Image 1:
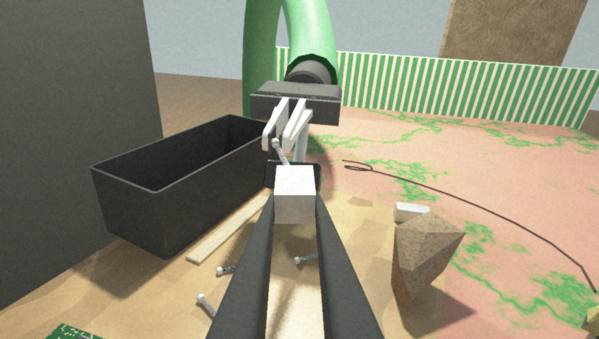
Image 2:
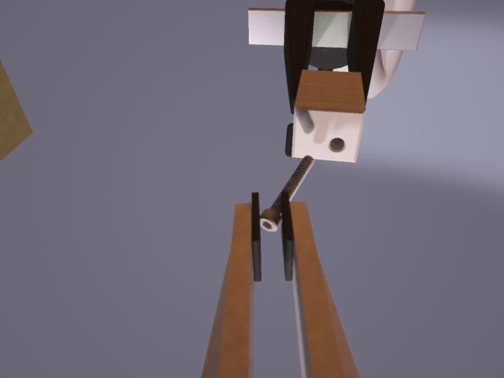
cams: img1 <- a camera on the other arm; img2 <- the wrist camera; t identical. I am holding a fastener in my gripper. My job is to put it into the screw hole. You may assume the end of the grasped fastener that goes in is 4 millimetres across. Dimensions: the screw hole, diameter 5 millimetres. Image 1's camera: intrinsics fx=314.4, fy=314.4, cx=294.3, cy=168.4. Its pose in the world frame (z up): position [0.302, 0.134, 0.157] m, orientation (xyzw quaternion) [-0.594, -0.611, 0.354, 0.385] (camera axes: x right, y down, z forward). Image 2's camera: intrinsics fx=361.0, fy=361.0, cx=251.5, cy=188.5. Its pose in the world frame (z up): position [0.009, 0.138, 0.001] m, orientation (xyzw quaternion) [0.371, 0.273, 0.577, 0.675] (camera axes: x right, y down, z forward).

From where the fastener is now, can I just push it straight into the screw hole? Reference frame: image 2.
Not yet. Tilt the fastener's tail end 20 degrees right and 9 degrees closer to the camera, pivoting on its tip. Move the fastener 0.9 cm right and 0.2 cm closer to the camera. Then guide it straight in.
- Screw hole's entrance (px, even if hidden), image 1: (300, 174)
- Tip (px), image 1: (287, 166)
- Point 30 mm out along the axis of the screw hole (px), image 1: (300, 153)
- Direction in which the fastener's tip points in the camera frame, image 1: [0.33, 0.60, -0.73]
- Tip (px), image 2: (309, 159)
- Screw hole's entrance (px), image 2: (337, 144)
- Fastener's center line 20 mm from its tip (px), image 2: (283, 200)
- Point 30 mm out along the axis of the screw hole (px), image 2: (337, 200)
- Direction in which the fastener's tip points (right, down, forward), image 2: [0.49, -0.67, 0.56]
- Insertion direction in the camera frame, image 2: [0.18, -0.61, 0.77]
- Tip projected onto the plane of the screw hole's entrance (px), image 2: (310, 149)
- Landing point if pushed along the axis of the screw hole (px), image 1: (287, 171)
